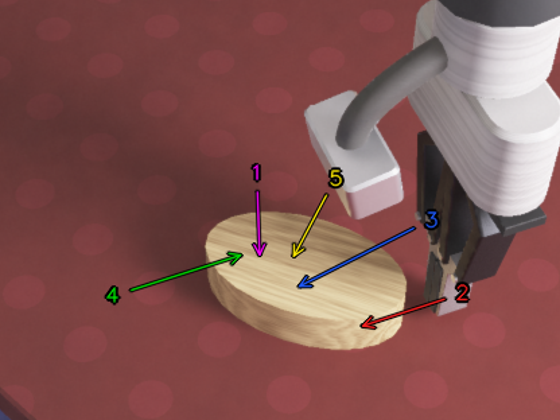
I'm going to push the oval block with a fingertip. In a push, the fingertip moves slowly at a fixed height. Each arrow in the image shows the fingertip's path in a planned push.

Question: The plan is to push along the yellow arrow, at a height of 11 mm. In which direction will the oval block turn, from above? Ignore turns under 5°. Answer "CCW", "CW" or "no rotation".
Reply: CCW
